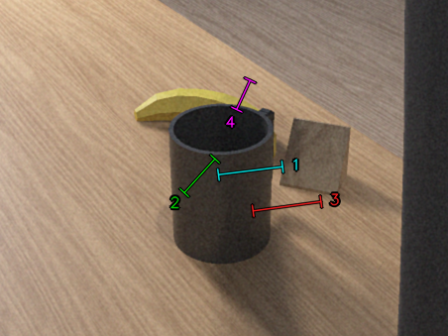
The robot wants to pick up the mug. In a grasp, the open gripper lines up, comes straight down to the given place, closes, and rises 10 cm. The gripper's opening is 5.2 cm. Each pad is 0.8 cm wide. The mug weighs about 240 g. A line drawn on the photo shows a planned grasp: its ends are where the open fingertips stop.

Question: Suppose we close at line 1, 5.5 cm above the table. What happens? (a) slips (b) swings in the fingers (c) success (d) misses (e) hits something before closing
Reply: c
